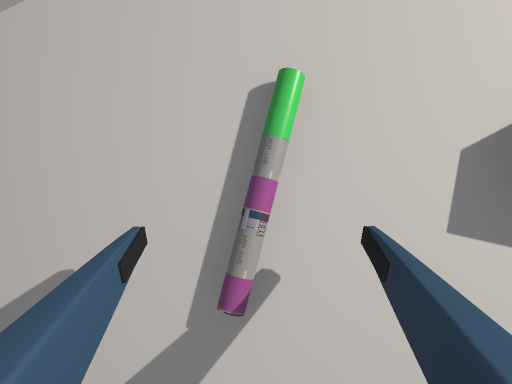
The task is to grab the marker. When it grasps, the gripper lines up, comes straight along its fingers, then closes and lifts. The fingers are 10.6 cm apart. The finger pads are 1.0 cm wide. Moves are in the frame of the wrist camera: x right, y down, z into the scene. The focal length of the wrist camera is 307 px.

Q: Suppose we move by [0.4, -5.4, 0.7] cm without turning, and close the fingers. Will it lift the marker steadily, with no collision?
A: No.

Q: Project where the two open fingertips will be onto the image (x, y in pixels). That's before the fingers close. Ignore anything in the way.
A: [159, 127] and [364, 127]

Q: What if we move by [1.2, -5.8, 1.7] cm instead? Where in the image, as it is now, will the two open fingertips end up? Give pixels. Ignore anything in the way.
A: [178, 124] and [372, 123]

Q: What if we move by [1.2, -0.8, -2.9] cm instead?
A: [151, 224] and [416, 223]

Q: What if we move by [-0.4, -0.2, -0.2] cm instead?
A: [136, 231] and [354, 230]

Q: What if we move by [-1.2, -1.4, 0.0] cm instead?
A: [122, 205] and [338, 204]
